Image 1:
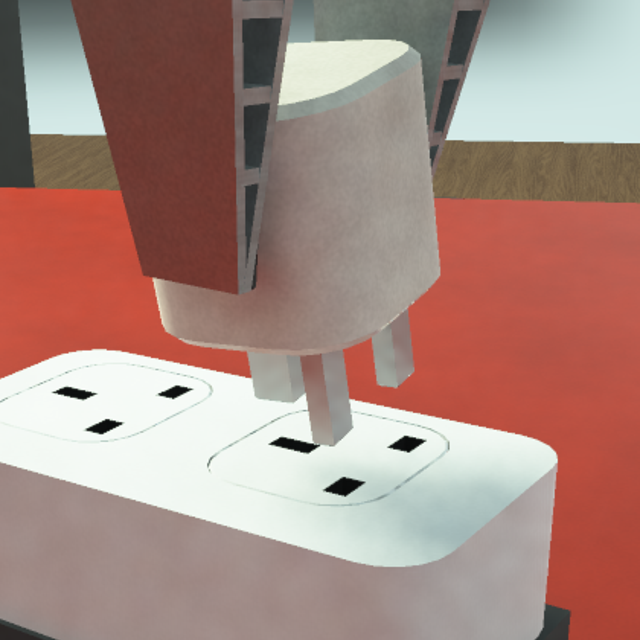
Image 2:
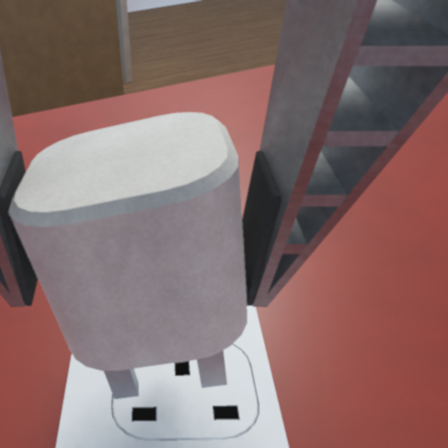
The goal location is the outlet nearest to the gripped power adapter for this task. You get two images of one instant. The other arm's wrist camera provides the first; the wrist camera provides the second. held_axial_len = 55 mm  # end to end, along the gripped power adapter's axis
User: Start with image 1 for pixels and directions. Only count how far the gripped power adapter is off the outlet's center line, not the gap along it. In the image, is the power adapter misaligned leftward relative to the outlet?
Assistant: Yes
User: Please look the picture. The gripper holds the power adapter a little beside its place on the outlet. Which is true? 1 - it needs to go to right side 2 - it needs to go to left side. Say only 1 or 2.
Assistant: 1
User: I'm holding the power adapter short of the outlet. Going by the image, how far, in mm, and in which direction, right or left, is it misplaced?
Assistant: 2.2 mm, left
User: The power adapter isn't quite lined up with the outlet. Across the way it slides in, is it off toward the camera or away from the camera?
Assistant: toward
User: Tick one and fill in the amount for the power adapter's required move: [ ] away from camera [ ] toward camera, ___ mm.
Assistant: Away from camera, 3.3 mm
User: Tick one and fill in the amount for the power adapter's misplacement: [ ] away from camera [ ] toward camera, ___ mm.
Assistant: Toward camera, 3.3 mm
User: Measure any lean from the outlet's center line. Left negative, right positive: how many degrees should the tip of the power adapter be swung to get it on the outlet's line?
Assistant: -7.7°
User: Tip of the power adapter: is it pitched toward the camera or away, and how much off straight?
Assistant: Away, 5.0°
